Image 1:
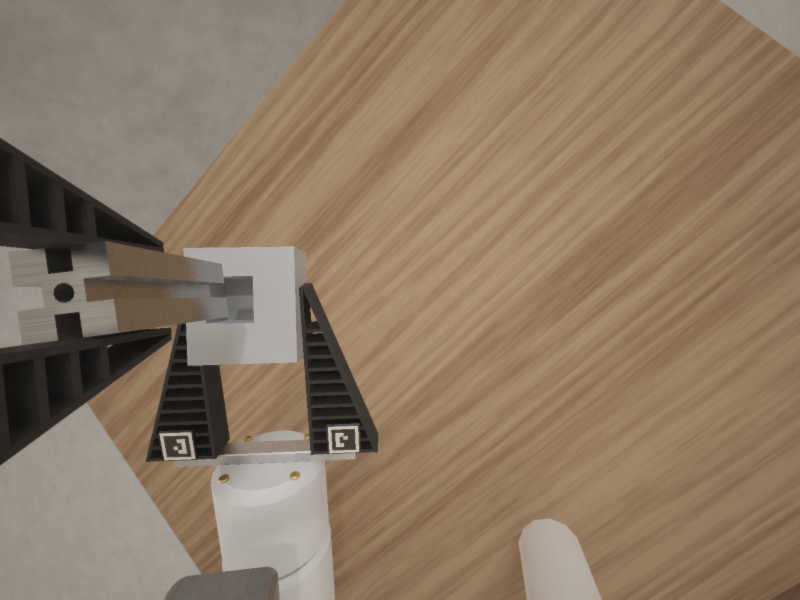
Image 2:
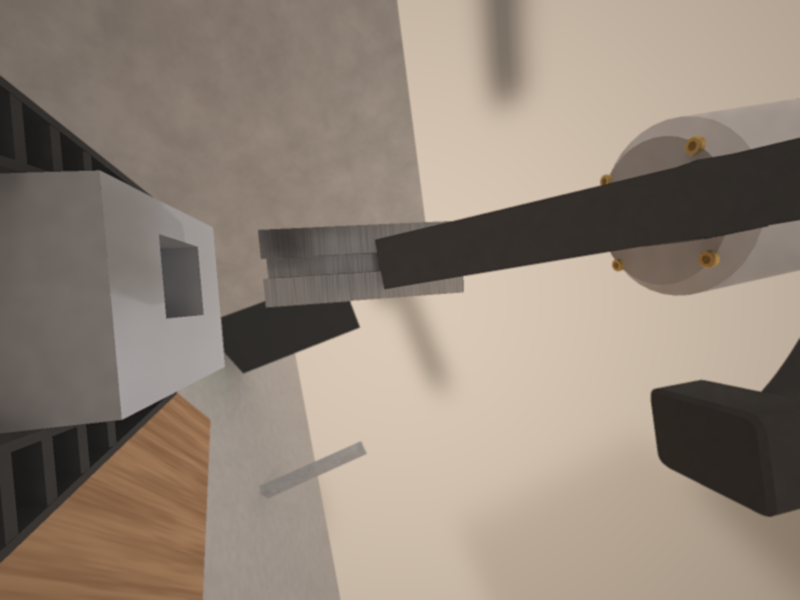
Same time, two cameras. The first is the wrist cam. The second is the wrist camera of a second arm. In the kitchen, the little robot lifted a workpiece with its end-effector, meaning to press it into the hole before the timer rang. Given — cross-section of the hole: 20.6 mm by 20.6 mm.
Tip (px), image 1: [198, 293]
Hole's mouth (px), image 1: [229, 299]
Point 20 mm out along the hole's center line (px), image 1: [205, 300]
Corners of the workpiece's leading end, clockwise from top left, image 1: [166, 270], [221, 263], [229, 316], [174, 323]
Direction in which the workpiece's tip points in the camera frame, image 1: [-0.05, -0.02, 1.00]
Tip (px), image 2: [270, 268]
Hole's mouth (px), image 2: [183, 278]
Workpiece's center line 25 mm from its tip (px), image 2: [358, 263]
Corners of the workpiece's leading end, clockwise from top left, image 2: [257, 229], [274, 235], [281, 299], [266, 307]
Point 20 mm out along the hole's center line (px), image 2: [260, 273]
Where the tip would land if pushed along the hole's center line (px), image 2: [188, 273]
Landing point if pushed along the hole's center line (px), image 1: [225, 293]
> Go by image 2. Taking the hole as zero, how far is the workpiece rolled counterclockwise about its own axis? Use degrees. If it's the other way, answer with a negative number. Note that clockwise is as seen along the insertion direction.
6
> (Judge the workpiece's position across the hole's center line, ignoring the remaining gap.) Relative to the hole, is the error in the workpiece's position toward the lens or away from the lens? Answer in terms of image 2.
Away from the lens
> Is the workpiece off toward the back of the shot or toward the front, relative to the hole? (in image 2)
Toward the back
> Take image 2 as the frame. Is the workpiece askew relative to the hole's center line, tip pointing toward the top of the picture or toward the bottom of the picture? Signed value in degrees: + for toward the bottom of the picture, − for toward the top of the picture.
0
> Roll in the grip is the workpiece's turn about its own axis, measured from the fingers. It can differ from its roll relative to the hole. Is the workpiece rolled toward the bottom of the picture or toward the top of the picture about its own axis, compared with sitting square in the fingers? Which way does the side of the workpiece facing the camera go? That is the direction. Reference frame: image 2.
Down
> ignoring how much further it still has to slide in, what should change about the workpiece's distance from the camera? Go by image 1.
make it closer
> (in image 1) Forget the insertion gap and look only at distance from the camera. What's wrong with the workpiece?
Too far from the camera.
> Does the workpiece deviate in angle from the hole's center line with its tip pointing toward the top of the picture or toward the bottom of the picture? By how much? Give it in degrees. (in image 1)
0°
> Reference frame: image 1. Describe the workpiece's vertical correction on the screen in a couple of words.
Move it down
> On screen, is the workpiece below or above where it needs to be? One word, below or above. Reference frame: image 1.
above
